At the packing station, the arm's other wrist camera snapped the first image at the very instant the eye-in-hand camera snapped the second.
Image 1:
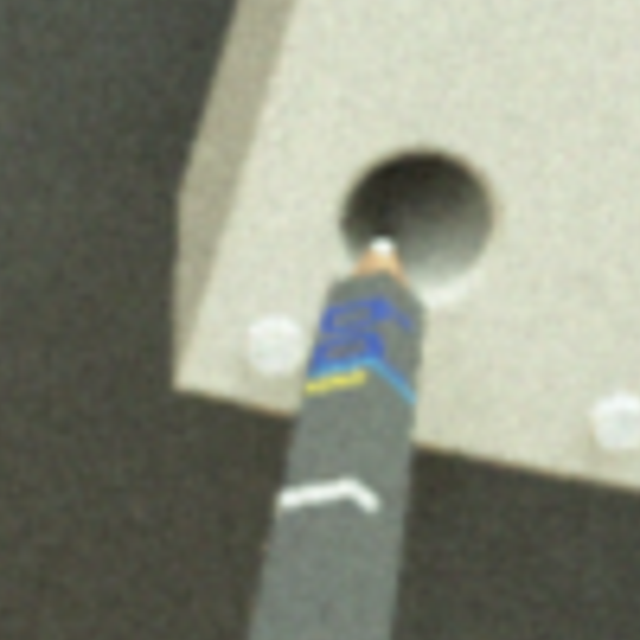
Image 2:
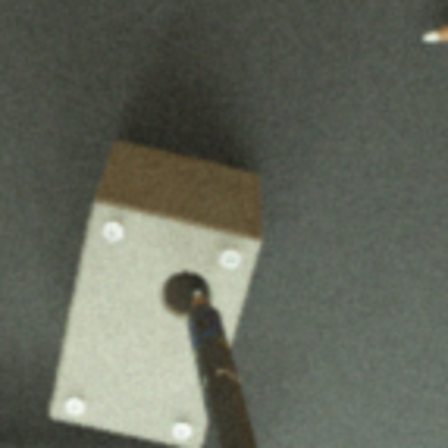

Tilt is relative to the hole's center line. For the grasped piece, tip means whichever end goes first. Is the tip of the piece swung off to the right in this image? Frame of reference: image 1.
Yes.
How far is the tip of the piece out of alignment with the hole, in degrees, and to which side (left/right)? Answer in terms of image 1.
8 degrees, right
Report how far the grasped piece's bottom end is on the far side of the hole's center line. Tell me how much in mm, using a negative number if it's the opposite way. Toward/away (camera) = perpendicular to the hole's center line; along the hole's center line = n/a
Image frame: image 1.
0.2
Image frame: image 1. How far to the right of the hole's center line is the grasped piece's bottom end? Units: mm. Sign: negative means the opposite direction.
-2.7
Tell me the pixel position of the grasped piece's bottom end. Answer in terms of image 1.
[382, 247]
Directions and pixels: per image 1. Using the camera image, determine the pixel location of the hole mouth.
[418, 227]
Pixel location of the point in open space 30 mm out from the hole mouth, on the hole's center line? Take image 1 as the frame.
[469, 412]
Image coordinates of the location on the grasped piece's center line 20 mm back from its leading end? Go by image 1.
[362, 371]
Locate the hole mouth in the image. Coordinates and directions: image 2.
[186, 293]
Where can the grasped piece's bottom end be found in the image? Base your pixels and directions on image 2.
[197, 293]
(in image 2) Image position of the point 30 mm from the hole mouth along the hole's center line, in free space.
[178, 362]
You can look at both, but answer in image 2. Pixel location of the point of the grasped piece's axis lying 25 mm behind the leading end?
[210, 346]
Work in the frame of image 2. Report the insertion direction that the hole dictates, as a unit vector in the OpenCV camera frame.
[-0.02, -0.53, 0.85]
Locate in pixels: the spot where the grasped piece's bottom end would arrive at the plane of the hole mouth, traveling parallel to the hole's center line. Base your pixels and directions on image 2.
[197, 290]
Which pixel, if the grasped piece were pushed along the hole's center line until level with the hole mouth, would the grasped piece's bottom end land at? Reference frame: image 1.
[380, 239]
